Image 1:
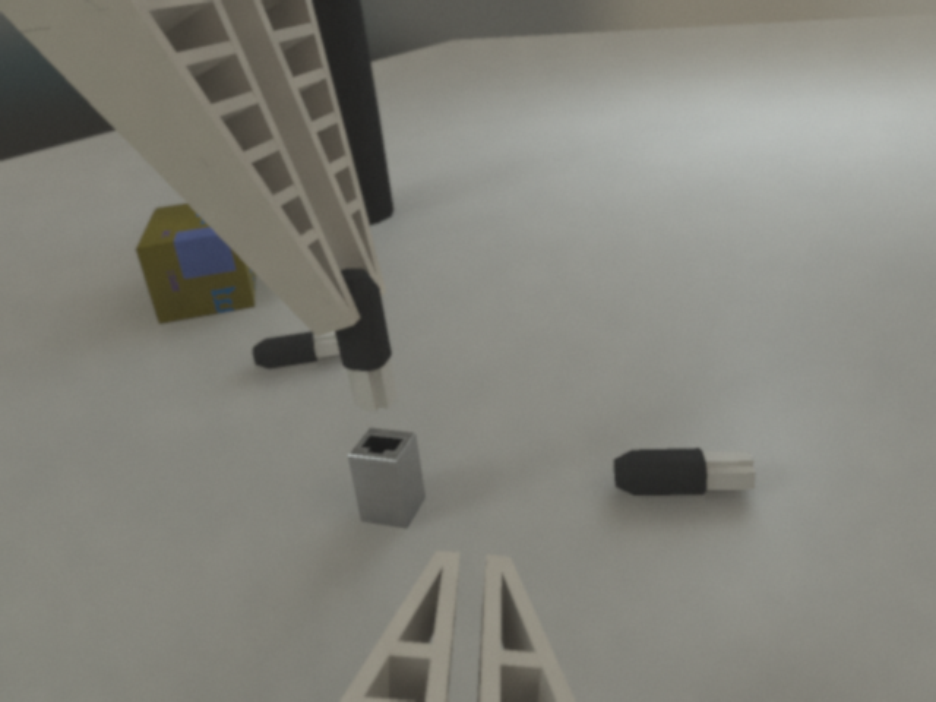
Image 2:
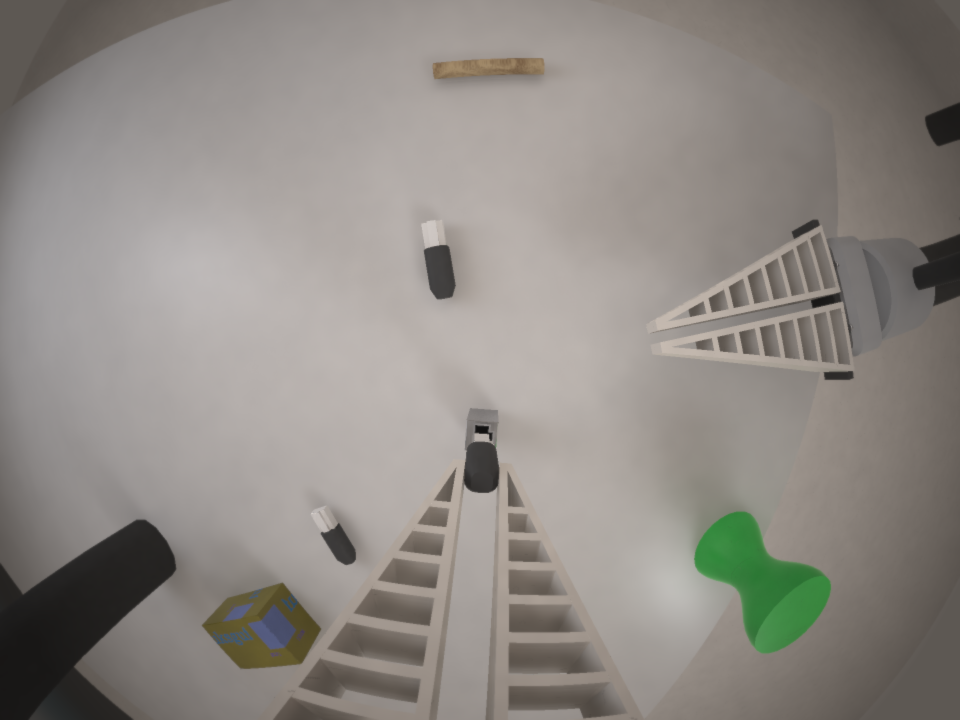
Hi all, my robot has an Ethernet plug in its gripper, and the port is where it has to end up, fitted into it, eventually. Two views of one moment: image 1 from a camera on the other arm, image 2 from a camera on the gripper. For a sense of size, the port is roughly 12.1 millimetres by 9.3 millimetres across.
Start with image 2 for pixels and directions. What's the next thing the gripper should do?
Swing the Ethernet plug's back end 2.8 degrees left, pivoting on its leading end. Move the Ethernet plug 0.7 mm away from the camera. Then guide it straight in.
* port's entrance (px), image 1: (382, 443)
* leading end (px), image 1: (376, 401)
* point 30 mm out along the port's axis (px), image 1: (367, 360)
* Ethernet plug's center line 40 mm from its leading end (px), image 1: (351, 284)
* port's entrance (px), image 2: (481, 436)
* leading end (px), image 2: (480, 445)
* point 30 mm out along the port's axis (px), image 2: (478, 456)
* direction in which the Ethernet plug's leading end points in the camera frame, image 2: [-0.01, -0.11, 0.99]
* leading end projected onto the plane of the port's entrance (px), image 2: (482, 435)
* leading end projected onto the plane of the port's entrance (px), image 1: (383, 444)
